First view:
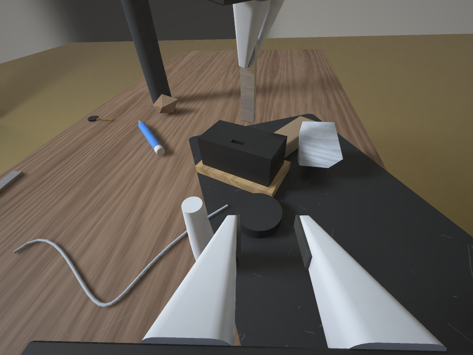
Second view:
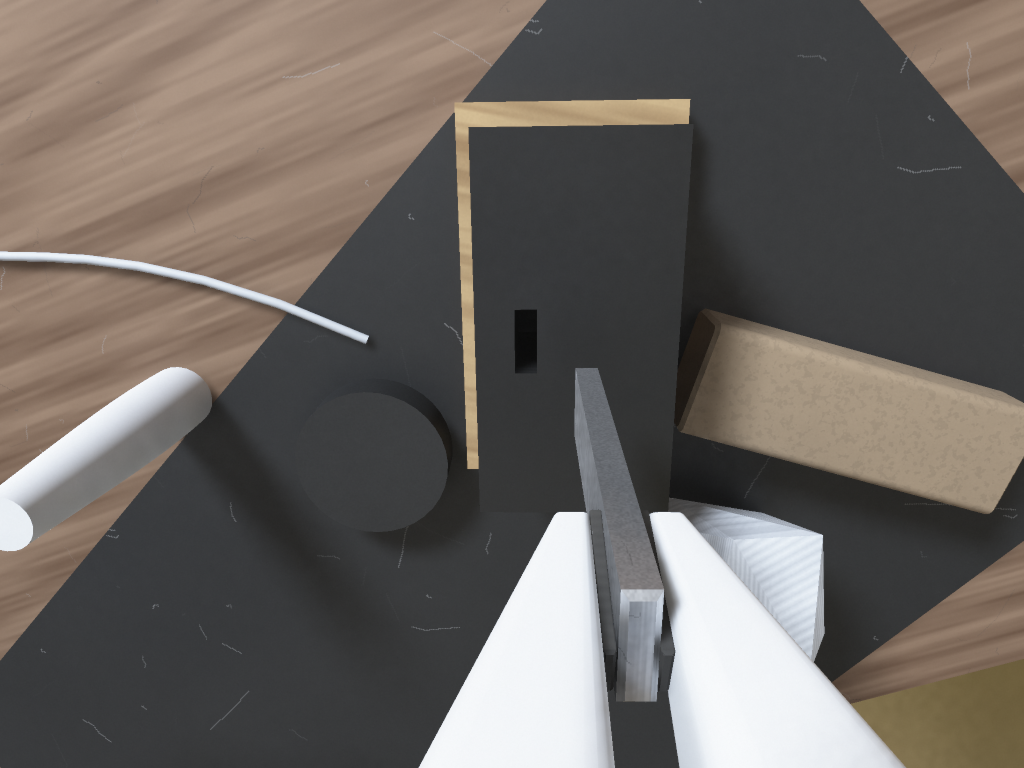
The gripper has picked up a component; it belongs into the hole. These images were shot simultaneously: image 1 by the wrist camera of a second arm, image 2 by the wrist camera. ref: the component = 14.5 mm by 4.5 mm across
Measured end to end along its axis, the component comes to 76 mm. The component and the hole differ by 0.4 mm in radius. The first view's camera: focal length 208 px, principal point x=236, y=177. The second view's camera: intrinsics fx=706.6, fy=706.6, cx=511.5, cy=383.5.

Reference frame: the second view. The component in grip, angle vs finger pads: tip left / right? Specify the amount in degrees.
1° left
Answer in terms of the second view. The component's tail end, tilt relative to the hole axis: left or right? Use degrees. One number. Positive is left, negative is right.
-1
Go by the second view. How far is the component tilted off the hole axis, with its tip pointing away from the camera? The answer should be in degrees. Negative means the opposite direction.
-1
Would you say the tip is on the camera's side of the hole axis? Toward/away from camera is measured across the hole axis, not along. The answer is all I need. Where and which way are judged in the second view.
no
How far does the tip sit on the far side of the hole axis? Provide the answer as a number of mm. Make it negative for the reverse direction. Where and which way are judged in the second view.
7.7
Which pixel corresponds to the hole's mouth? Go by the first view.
x=237, y=142
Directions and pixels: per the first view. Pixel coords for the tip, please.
x=248, y=121
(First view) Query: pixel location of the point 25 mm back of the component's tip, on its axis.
x=248, y=97
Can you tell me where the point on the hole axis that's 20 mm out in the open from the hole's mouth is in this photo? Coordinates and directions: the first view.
x=236, y=126
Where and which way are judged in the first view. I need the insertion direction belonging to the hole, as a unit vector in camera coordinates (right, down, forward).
[0.05, 0.73, 0.68]
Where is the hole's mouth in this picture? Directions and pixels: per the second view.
x=525, y=342
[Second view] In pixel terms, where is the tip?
x=585, y=400
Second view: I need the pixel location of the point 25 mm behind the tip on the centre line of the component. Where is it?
x=596, y=450
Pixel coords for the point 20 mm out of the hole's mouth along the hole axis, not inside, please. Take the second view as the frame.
x=524, y=367
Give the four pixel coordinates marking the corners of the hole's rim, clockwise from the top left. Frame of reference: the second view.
x=514, y=309, x=537, y=309, x=537, y=373, x=515, y=373
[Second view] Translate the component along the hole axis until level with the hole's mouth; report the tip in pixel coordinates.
x=579, y=369
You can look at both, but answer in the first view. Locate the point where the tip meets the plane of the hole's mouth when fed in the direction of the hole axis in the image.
x=248, y=138
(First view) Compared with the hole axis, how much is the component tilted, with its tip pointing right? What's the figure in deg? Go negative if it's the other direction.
-1
